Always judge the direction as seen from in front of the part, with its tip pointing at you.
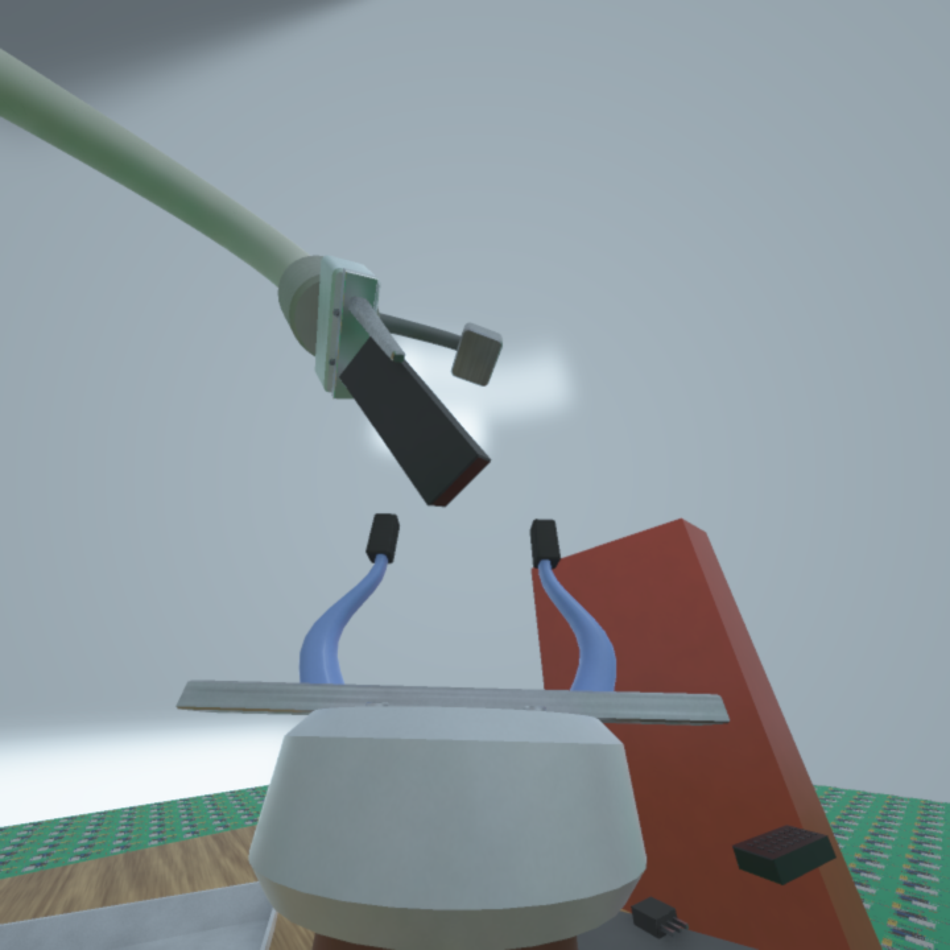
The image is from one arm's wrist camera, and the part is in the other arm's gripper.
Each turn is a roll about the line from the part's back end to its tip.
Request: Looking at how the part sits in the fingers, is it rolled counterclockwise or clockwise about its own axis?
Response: Clockwise
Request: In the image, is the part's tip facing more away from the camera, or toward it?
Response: Toward
